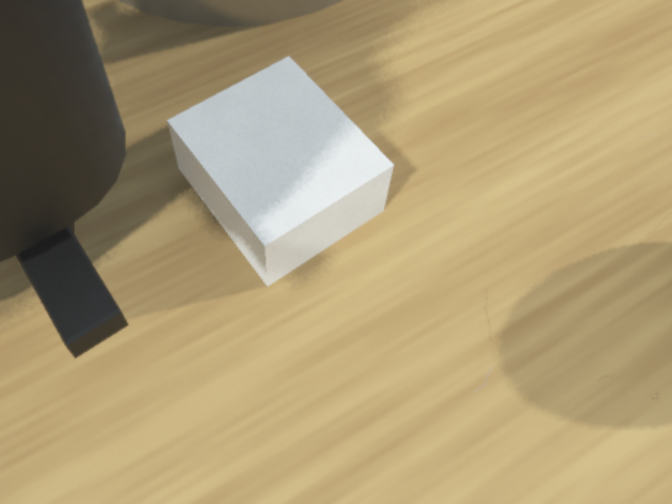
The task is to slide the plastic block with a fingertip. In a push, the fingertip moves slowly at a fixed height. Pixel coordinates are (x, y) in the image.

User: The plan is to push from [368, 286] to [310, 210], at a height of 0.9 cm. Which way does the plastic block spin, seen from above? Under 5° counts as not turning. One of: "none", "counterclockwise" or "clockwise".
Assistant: none
